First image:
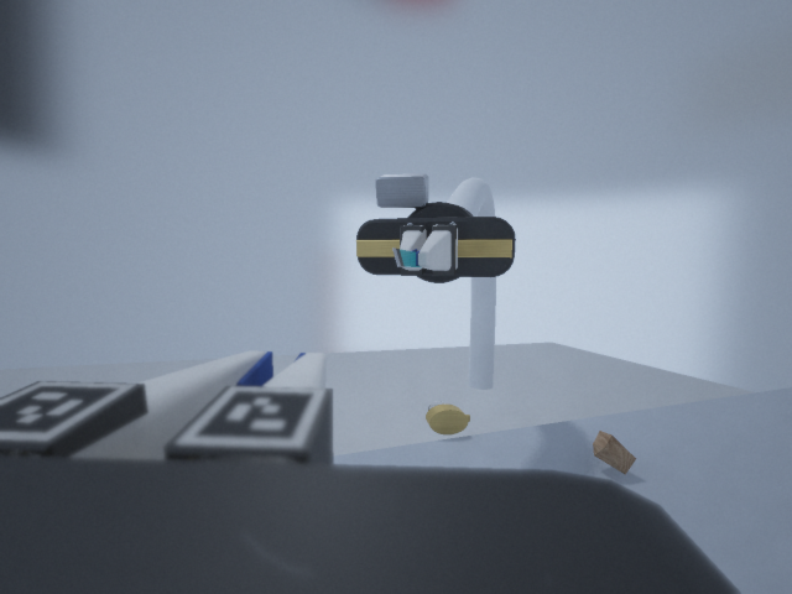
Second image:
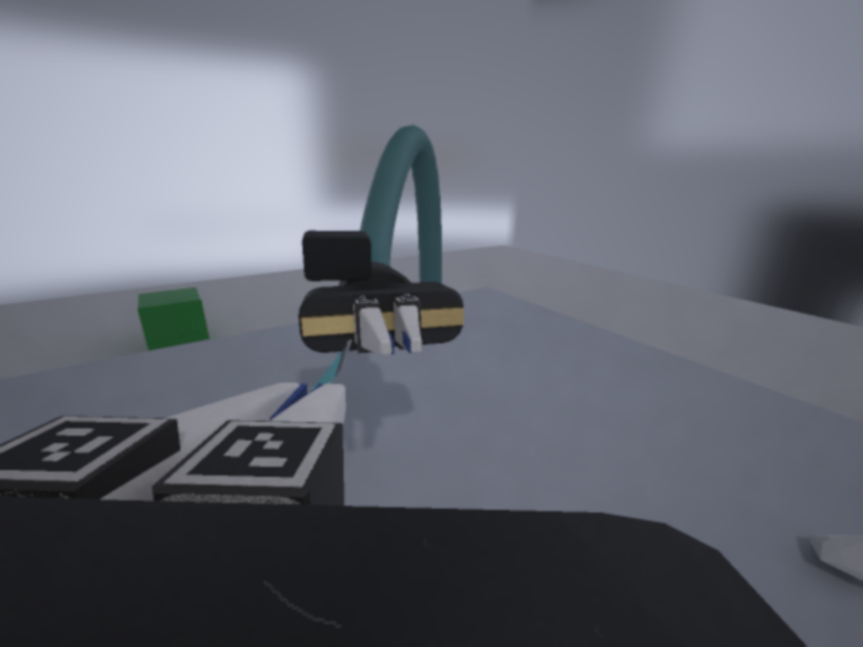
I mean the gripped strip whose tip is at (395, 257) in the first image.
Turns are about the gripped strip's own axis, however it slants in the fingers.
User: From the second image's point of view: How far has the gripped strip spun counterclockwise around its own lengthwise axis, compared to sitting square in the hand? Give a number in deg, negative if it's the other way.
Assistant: -18

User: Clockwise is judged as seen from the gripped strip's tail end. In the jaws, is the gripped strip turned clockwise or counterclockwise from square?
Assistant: clockwise

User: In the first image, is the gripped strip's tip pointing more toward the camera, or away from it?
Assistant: toward

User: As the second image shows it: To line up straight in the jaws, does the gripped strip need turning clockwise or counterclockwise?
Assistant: counterclockwise
